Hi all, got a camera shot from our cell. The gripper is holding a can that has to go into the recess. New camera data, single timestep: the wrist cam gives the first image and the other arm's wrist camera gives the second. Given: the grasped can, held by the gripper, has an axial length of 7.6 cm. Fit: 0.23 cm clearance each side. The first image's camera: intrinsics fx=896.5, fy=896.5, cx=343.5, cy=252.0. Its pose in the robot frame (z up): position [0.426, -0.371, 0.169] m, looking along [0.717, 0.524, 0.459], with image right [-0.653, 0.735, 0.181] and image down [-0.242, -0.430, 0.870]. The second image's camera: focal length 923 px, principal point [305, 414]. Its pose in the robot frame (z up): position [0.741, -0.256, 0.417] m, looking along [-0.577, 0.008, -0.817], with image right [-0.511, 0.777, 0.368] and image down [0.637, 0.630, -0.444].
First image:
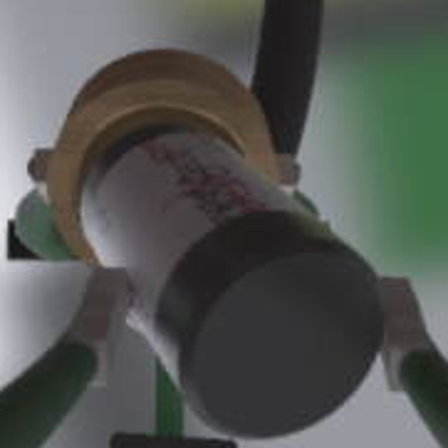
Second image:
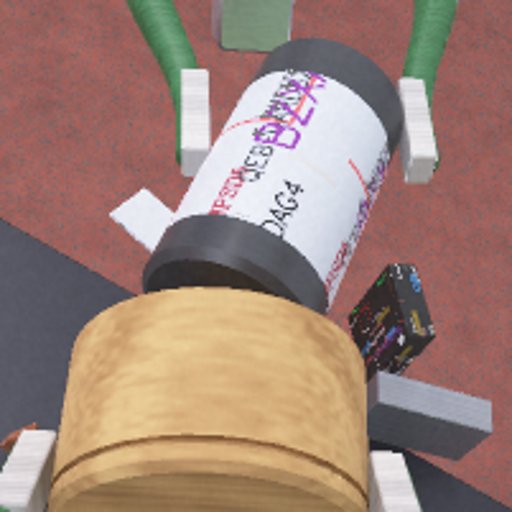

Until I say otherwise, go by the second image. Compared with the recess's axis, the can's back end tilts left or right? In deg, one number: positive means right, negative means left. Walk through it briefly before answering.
Leading end at [223, 319]
50 mm back along its center line: [297, 170]
If it were straight, that would be at [234, 154]
The difference has a component of 63.6 px right
At about 4.0 px/mm, that's 63.6 / 4.0 = 15.9 mm
Its back end leans asin(15.9 / 50) = 19° that way, so its leading end points left
Answer: 19
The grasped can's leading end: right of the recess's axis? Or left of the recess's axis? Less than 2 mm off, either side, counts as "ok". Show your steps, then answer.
Leading end at [223, 319], recess at [220, 375]
Gap along the axis ≈ 17.4 mm
Pushed straight in, it lands at [219, 386]
Its miss has a component of 0.1 px left
Scale that way ≈ 4.73 px/mm
Offset = 0.1 / 4.73 = 0.0 mm
Answer: ok
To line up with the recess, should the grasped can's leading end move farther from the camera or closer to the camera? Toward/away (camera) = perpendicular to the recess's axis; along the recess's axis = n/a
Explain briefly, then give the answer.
The second image: leading end at [223, 319], recess at [220, 375]
The first image: leading end at [164, 200], recess at [166, 192]
Let g be the gap along the axis, d the offset away from the second image's camera, and s the offset to the right in the second image
s ≈ 0.0 mm
In the second image it looks 12.5 mm out along the axis: 0.85 g - 0.52 d = 12.5
In the first image it looks 2.2 mm out along the axis: 0.37 g - 0.93 d - 0.06 s = 2.2
Solving: g = 17.5 mm, d = 4.6 mm
Answer: Closer
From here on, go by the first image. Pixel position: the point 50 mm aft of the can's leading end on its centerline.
[238, 286]
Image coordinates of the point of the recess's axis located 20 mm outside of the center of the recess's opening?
[164, 221]
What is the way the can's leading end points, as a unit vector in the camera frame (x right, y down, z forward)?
[-0.46, -0.39, 0.80]
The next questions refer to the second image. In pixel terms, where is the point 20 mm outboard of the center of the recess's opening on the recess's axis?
[225, 298]
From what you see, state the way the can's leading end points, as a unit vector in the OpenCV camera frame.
[-0.32, 0.80, -0.51]
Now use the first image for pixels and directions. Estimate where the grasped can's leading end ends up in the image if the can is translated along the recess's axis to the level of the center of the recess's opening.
[165, 175]
